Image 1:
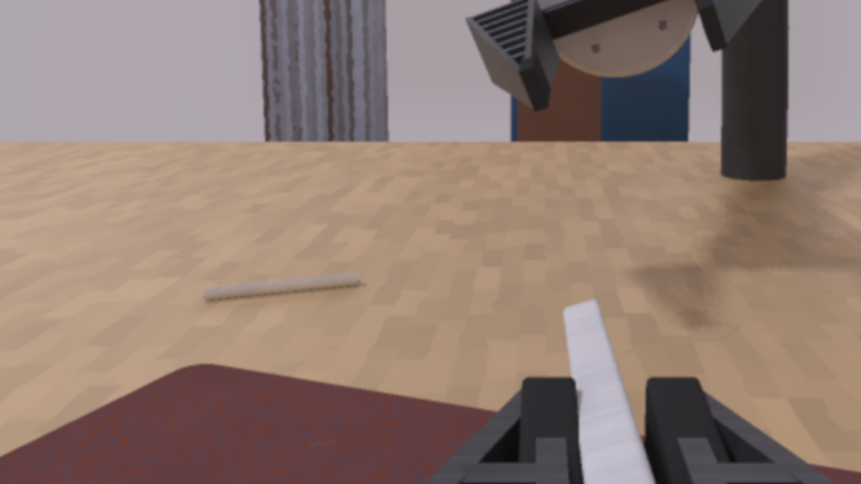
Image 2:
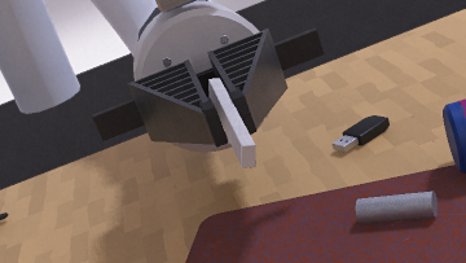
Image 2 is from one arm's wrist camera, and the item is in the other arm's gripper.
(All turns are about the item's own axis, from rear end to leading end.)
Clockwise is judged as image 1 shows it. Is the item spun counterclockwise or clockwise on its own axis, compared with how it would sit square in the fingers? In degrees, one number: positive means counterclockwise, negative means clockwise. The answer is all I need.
16.5
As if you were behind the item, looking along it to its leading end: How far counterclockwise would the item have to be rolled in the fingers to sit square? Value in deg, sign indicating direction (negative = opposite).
-16.5
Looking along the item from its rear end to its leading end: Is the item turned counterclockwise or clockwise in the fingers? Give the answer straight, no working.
counterclockwise
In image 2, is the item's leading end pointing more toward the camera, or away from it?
toward
